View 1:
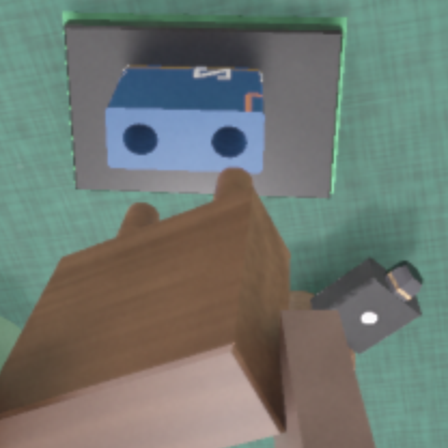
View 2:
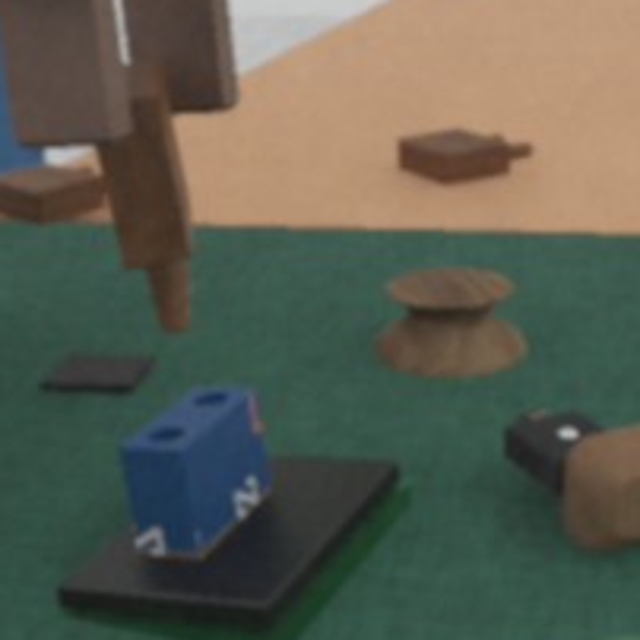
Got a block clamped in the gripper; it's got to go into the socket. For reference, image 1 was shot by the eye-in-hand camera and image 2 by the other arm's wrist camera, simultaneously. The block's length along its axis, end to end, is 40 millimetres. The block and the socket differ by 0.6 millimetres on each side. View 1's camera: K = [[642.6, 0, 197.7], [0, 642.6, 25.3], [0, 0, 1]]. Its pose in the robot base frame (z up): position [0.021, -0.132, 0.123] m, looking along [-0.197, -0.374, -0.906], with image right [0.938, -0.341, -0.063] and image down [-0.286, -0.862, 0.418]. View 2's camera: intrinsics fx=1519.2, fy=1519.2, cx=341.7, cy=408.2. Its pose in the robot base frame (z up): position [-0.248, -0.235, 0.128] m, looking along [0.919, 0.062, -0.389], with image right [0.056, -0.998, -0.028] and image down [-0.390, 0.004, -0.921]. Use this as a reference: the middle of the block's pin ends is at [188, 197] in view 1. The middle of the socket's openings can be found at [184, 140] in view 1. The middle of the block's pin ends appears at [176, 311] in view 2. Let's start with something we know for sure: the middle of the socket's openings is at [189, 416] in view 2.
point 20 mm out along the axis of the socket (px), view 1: [173, 205]
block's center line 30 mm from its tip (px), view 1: [143, 351]
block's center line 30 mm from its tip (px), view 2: [137, 139]
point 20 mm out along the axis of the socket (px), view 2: [170, 305]
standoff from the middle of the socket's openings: 18 mm
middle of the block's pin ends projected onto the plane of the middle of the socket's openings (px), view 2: [193, 411]
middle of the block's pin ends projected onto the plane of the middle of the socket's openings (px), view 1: [196, 139]
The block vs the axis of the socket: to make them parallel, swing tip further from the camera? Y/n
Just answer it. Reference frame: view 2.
no
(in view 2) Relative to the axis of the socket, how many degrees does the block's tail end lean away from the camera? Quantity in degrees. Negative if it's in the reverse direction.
-4
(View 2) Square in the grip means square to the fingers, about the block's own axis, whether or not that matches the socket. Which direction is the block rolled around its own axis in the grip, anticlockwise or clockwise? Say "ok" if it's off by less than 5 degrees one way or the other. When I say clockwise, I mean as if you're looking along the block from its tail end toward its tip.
anticlockwise
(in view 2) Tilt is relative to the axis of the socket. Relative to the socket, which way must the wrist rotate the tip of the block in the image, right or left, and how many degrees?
Left, 3 degrees
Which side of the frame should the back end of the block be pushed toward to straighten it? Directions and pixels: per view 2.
Right
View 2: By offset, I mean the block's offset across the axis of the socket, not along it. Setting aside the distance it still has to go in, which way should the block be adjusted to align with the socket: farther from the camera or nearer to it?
Nearer
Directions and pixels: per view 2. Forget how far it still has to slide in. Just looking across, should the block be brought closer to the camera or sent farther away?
closer
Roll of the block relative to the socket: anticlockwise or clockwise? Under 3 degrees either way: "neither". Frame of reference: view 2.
anticlockwise
